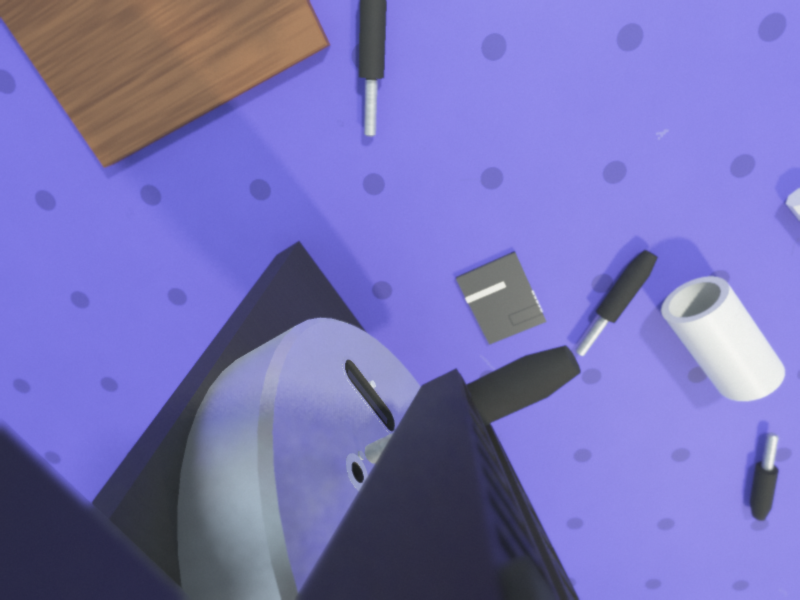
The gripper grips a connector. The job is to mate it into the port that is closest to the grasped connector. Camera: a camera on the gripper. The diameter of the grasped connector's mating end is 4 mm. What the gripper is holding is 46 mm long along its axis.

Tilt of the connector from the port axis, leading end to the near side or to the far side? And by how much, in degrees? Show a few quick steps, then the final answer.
Leading end at x=369, y=455
30 mm back along its center line: x=492, y=396
If it were straight, that would be at x=499, y=395
The difference has a component of 4.6 px to the near side
At about 1.04 px/mm, that's 4.6 / 1.04 = 4.4 mm
Its rear end leans asin(4.4 / 30) = 8° that way, so its leading end points to the far side
=> Far side, 8°
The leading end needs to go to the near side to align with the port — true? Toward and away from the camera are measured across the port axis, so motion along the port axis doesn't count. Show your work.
Leading end at x=369, y=455, port at x=357, y=472
Gap along the axis ≈ 4.8 mm
Pushed straight in, it lands at x=350, y=463
Its miss has a component of 3.6 px to the near side
Scale that way ≈ 2.26 px/mm
Offset = 3.6 / 2.26 = 1.6 mm
=> No
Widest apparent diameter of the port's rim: 23 px
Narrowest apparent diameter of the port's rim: 10 px
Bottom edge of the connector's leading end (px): x=371, y=461
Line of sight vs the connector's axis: 56°
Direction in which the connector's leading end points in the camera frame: [-0.77, 0.48, 0.41]
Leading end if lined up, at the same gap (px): x=376, y=463
